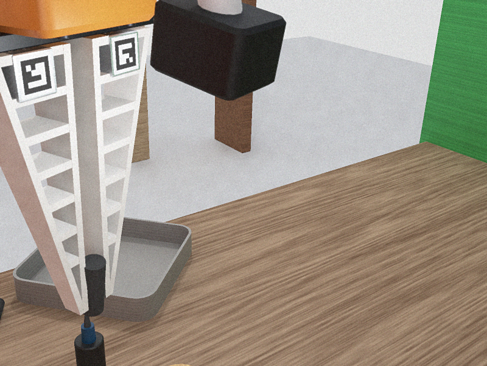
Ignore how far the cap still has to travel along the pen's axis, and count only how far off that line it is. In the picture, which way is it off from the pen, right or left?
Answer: right

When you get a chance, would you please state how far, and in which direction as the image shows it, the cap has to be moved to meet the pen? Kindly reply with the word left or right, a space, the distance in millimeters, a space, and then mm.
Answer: left 3.0 mm

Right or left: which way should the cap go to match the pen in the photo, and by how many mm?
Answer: Left, 3.0 mm

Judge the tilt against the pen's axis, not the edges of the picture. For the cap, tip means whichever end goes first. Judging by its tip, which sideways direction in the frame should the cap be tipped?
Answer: Right

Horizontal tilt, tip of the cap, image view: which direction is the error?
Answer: Left

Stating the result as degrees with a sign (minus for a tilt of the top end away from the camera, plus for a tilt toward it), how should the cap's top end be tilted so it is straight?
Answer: -10.7°
